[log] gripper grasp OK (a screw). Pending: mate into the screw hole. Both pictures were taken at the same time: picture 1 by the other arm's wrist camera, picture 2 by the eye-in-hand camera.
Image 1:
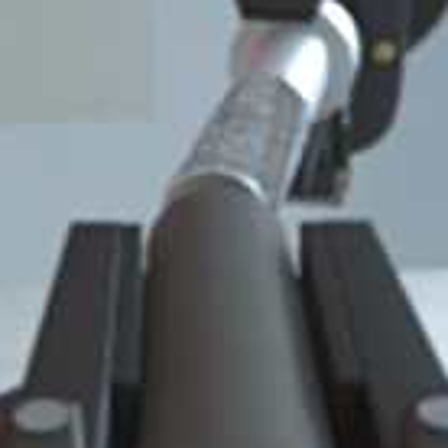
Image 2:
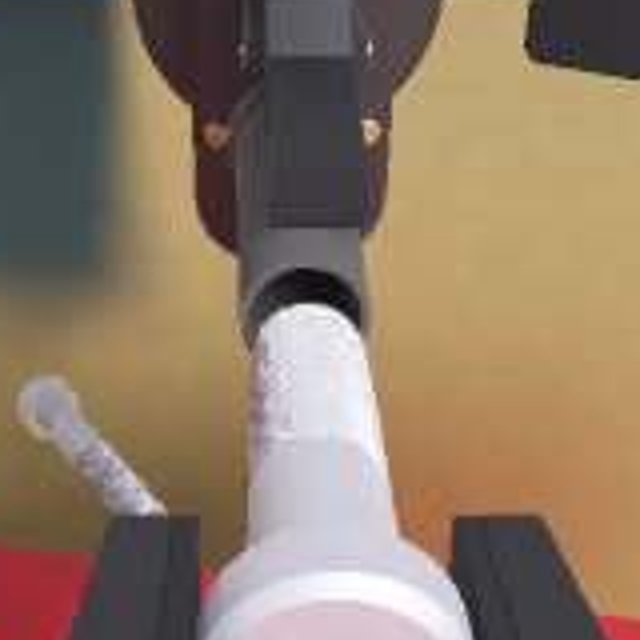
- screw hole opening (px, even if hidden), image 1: (217, 254)
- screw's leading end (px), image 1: (213, 222)
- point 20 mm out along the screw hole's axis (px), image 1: (212, 195)
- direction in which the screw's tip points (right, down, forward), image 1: [-0.21, 0.44, -0.87]
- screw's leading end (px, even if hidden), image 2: (308, 358)
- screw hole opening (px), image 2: (305, 320)
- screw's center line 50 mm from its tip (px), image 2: (319, 507)
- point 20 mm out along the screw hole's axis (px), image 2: (311, 396)
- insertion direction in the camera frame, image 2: [-0.01, -0.67, 0.74]
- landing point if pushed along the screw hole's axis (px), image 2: (305, 320)
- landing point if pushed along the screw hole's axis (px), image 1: (216, 254)

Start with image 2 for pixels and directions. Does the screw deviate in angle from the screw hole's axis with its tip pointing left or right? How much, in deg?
0.0 degrees

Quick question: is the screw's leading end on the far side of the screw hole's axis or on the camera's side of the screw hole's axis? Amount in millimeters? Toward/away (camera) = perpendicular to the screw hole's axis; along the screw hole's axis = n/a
far side, 0.1 mm

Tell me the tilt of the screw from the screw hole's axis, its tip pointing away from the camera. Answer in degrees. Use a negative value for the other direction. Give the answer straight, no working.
12.7

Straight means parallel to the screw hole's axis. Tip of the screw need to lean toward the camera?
Yes
